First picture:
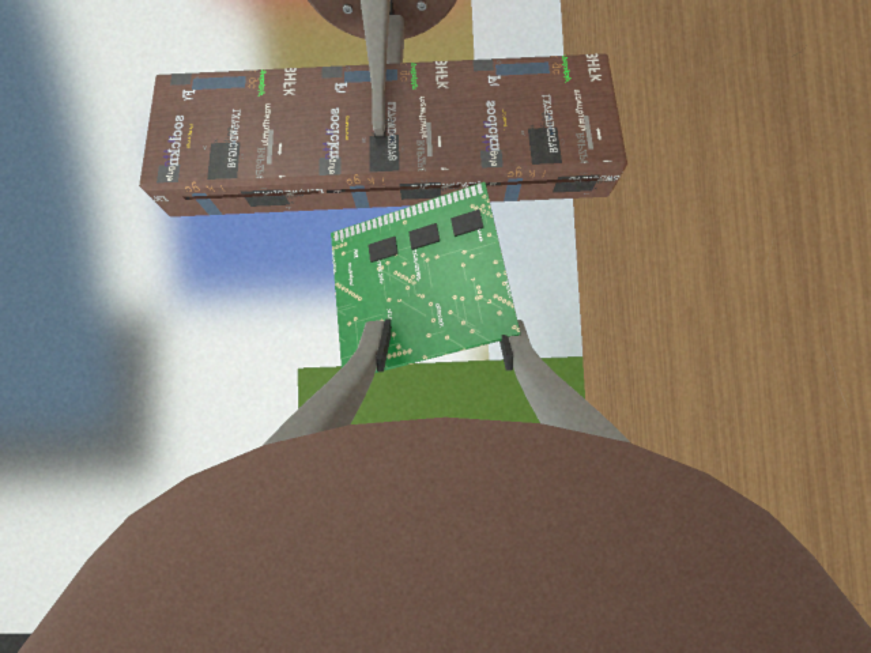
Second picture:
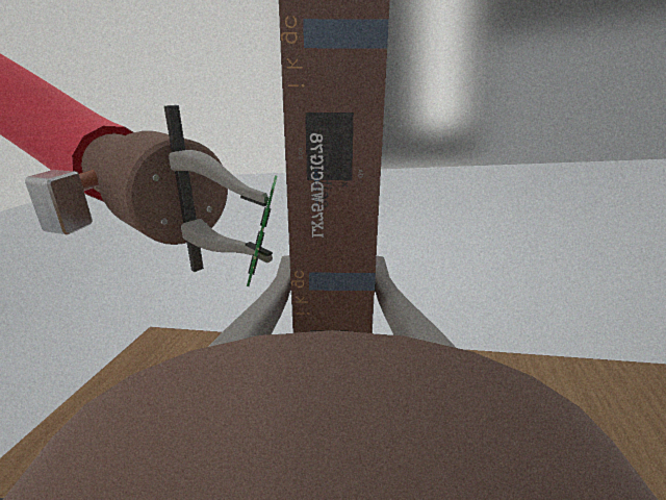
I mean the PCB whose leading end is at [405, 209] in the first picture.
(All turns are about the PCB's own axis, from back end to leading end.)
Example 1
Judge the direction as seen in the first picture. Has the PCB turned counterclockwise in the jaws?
Yes
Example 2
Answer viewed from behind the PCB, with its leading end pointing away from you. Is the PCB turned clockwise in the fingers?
No
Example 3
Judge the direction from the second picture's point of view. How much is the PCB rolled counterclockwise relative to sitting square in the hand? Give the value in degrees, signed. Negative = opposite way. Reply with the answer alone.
-17
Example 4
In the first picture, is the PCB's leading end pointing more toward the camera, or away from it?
Away
